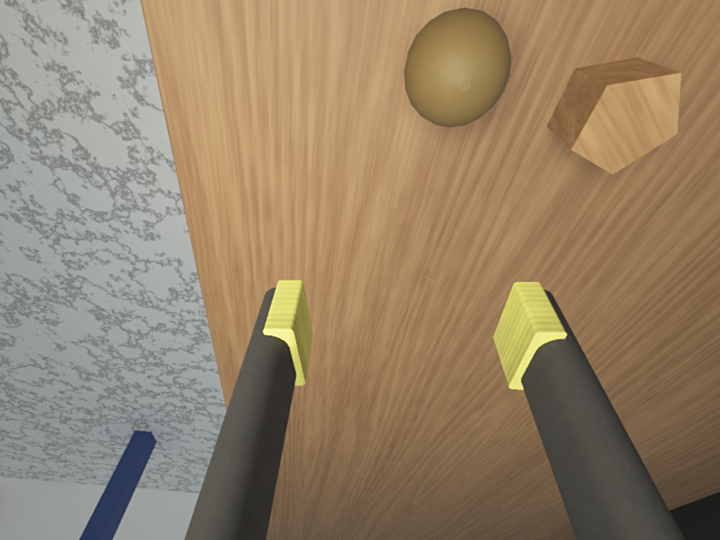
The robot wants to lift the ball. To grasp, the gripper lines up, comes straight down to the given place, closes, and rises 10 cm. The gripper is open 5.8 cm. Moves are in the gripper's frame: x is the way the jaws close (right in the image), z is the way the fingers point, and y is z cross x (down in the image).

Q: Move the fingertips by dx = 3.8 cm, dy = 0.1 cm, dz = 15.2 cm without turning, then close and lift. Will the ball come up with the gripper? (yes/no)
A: no

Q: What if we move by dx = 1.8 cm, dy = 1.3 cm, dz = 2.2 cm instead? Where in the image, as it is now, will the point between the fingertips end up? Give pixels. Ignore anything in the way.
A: [446, 289]

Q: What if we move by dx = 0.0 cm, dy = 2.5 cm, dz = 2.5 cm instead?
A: [396, 305]

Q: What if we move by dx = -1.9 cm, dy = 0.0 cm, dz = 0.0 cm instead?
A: [341, 310]

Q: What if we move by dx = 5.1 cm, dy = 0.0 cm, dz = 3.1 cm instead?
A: [540, 248]

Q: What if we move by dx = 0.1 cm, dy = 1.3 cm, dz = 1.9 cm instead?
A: [401, 294]

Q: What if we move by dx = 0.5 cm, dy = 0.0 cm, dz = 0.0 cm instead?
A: [420, 311]

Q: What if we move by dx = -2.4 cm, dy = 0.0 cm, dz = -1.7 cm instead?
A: [319, 359]

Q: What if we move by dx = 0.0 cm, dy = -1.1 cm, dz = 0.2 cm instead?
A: [406, 278]
